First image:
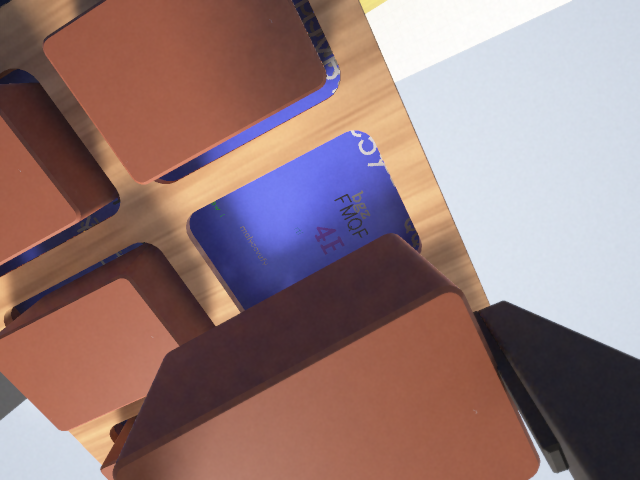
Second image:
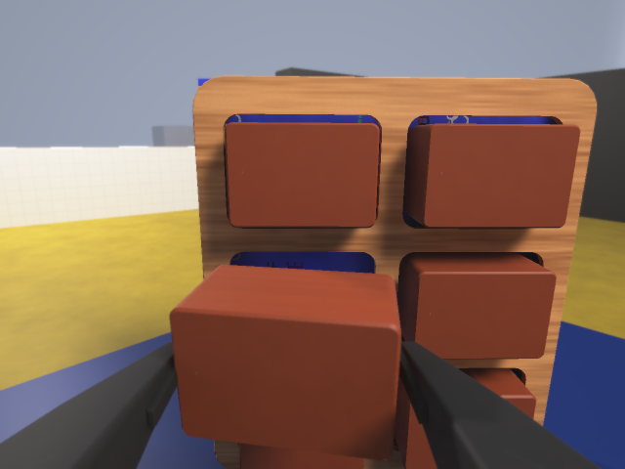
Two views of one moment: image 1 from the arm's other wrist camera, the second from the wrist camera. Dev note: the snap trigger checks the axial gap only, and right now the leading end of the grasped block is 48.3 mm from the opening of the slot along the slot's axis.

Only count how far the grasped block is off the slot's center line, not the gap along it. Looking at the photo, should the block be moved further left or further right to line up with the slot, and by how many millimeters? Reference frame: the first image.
Further left, 6 mm
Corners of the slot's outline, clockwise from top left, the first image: (177, 220), (365, 121), (428, 256), (255, 334)
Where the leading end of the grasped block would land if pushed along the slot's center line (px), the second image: (303, 275)
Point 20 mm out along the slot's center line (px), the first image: (301, 265)

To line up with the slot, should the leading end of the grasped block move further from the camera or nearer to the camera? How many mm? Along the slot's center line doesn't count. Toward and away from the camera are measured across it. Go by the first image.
Nearer, 11 mm
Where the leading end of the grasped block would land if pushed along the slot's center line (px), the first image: (322, 270)
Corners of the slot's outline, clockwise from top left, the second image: (228, 251), (376, 251), (371, 348), (233, 349)
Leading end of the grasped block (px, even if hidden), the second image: (302, 324)
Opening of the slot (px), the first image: (305, 238)
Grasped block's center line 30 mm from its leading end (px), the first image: (340, 461)
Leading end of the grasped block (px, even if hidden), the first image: (320, 362)

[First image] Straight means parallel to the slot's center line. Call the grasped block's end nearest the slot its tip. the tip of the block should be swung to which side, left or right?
right
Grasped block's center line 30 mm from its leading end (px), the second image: (283, 381)
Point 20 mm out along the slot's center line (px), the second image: (302, 321)

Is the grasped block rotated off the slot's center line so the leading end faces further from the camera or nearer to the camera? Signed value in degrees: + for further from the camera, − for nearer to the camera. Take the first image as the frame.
7

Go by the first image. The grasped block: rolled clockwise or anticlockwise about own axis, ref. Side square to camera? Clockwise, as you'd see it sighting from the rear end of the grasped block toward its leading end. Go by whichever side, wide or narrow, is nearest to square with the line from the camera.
Anticlockwise
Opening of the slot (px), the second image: (302, 301)

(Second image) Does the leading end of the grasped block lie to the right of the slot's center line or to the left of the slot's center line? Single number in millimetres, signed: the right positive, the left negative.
0
